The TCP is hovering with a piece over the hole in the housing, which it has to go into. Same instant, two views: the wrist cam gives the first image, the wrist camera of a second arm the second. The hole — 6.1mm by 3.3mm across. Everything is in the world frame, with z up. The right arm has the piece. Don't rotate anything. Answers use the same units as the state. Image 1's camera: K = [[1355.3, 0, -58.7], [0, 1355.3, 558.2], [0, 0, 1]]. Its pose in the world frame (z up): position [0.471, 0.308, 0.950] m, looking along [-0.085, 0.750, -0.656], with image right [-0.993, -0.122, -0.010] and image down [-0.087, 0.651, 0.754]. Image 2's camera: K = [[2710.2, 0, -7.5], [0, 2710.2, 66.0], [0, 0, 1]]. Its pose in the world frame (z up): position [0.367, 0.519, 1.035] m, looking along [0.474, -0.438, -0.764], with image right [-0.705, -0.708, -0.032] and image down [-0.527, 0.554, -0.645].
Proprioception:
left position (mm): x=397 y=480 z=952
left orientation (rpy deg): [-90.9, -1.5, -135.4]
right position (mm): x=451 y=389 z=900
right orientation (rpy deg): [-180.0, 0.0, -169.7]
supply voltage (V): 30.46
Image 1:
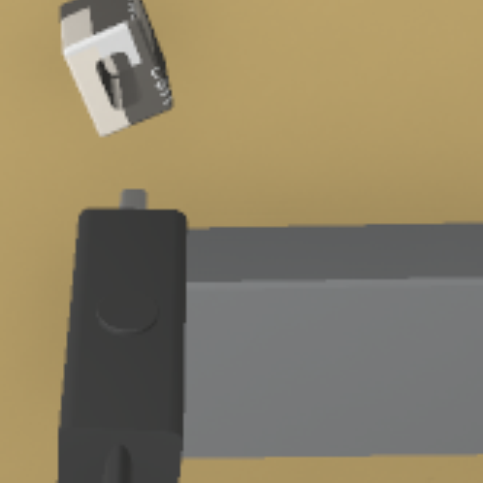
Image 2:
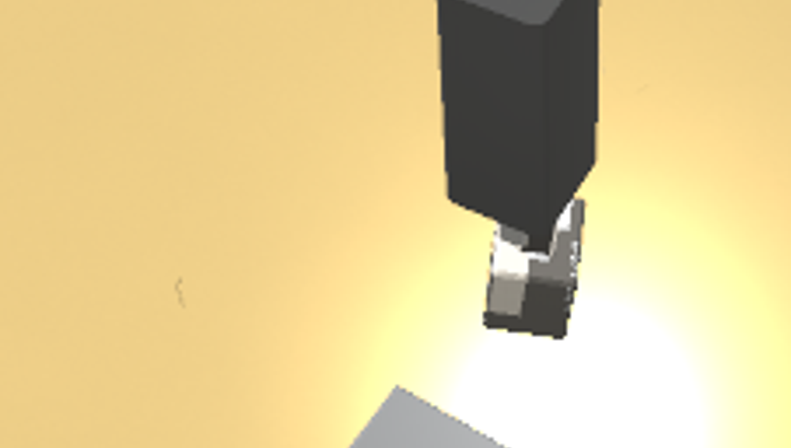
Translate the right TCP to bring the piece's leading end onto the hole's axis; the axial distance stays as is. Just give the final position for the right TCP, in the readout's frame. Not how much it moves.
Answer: x=453 y=382 z=900
